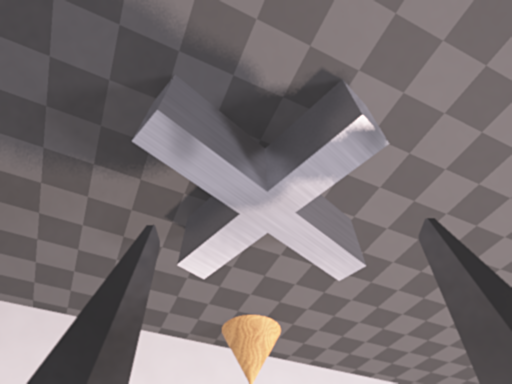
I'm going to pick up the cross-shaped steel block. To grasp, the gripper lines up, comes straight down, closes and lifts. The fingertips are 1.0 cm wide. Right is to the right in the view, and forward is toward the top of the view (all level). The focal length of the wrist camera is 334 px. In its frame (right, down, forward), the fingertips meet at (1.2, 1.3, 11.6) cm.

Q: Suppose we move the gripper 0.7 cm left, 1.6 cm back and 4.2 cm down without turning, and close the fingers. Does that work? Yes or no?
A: Yes
